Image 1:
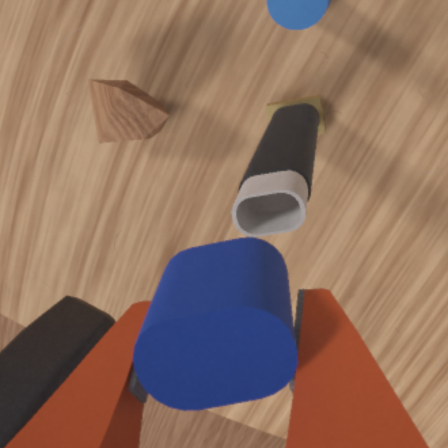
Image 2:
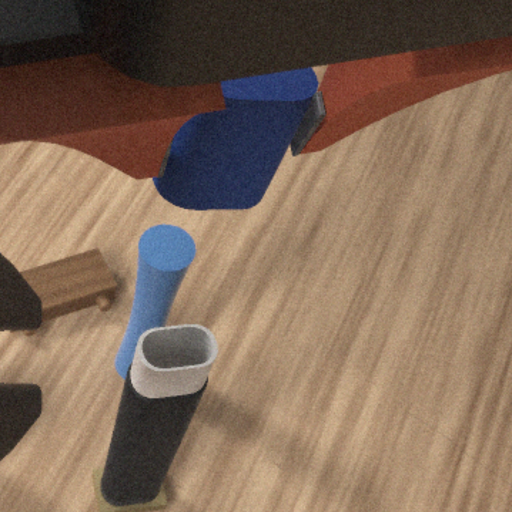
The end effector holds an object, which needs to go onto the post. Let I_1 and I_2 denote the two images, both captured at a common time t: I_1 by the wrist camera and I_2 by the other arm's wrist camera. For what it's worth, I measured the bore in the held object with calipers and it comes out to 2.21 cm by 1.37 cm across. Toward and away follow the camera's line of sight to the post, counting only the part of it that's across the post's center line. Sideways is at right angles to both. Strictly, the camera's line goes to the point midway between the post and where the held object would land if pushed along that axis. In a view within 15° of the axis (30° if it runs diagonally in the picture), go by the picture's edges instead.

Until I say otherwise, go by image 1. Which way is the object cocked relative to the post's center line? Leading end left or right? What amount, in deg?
Left, 4 degrees

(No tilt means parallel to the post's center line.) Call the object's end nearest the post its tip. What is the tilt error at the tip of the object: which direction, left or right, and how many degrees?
Left, 4°

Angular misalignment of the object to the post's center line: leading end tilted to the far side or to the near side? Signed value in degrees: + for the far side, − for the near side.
8

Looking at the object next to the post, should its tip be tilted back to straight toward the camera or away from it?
Its tip should be tilted back toward the camera.

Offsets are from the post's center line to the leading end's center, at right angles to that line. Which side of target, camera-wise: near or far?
Near.

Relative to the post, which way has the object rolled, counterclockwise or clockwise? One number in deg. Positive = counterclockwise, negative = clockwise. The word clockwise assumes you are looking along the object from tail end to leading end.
-1

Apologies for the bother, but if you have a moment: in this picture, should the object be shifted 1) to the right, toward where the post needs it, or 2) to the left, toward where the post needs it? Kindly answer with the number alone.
1
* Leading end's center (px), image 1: [225, 280]
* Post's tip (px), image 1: [268, 213]
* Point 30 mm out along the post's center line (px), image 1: [255, 264]
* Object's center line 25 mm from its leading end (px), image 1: [215, 351]
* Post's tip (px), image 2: [177, 347]
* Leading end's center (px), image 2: [207, 183]
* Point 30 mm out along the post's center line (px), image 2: [198, 285]
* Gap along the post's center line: 54 mm
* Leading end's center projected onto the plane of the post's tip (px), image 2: [168, 315]
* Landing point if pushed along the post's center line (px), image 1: [260, 181]
